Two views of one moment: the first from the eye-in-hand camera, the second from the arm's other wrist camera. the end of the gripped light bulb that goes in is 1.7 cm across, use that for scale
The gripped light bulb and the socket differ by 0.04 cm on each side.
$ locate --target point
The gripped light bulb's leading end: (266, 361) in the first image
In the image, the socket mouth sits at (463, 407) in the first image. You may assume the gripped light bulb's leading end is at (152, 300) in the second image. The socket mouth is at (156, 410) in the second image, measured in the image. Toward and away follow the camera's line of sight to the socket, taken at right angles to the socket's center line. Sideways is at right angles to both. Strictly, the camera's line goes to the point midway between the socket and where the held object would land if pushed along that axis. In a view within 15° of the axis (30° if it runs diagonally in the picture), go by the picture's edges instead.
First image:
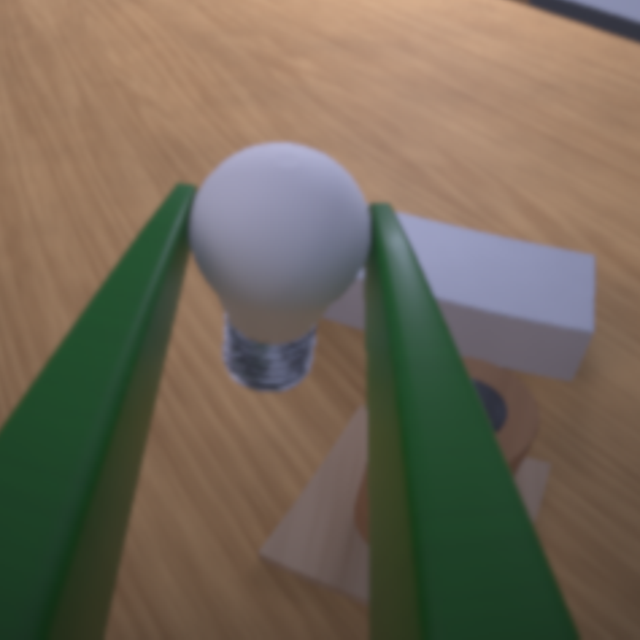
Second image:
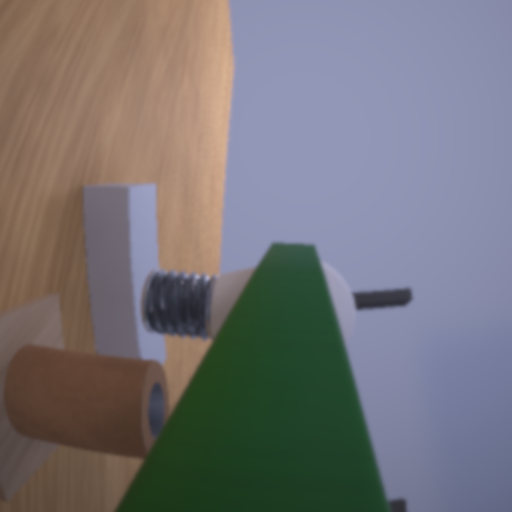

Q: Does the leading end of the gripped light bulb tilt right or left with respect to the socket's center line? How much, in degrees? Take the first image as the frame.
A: left, 1.9°
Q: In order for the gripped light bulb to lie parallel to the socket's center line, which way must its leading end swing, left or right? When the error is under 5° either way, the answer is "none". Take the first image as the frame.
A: none
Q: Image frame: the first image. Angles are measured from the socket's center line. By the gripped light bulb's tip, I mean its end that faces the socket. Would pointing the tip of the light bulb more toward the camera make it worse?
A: No
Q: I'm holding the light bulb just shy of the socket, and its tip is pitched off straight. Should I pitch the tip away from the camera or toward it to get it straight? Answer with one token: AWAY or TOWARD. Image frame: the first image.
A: TOWARD
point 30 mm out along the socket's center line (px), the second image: (259, 414)
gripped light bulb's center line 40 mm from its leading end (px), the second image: (315, 315)
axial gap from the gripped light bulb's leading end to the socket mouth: 5 mm
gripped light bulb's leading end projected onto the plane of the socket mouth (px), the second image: (133, 299)
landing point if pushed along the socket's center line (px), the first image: (265, 377)
